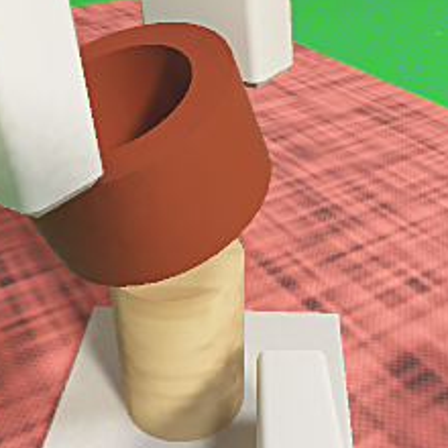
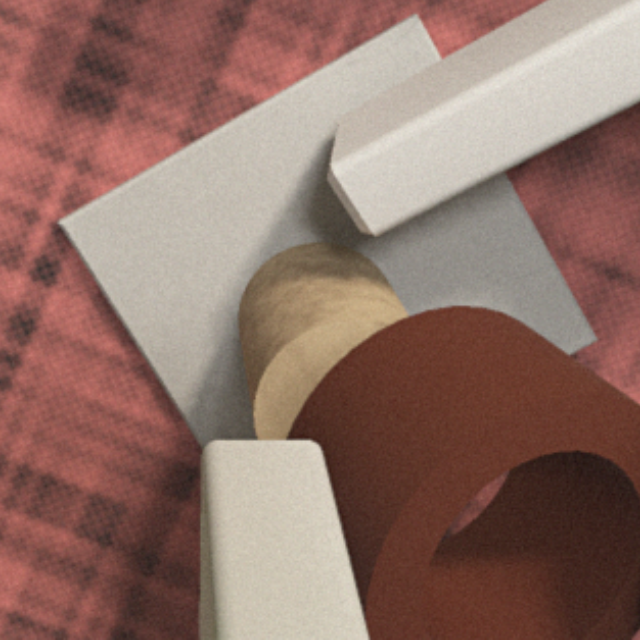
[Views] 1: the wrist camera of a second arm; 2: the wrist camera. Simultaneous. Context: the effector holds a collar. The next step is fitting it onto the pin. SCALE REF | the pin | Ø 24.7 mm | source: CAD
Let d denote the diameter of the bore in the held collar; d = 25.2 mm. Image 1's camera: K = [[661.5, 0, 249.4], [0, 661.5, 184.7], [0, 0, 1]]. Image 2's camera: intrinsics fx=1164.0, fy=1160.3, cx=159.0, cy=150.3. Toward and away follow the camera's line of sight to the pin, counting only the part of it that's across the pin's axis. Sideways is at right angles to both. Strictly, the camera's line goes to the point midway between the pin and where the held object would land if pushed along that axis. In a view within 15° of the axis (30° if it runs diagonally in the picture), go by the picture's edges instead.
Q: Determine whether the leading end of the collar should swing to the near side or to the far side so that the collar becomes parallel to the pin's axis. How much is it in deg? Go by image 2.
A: 14.5 degrees to the far side
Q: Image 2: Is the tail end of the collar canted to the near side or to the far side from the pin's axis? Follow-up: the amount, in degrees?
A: 14.5 degrees to the far side
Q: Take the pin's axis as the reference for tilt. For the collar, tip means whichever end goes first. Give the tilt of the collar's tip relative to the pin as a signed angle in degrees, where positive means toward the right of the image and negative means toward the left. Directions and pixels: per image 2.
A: -15.9°
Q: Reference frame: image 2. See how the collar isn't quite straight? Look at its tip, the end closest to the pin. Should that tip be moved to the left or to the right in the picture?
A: Right
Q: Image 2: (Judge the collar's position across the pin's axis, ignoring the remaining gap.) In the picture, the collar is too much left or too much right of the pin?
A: Too much right
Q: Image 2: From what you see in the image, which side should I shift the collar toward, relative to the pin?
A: The left
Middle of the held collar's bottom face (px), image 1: (160,193)
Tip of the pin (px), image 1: (176,256)
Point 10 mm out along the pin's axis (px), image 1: (173,210)
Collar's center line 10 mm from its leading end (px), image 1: (136,147)
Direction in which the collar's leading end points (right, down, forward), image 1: [0.28, 0.69, 0.66]
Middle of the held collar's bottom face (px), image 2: (424,456)
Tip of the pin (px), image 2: (351,412)
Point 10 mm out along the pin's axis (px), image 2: (364,448)
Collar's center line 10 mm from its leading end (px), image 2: (476,507)
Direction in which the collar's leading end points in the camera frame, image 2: [-0.34, -0.30, 0.89]
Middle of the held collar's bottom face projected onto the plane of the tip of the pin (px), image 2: (395,395)
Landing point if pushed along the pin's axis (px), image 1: (167,276)
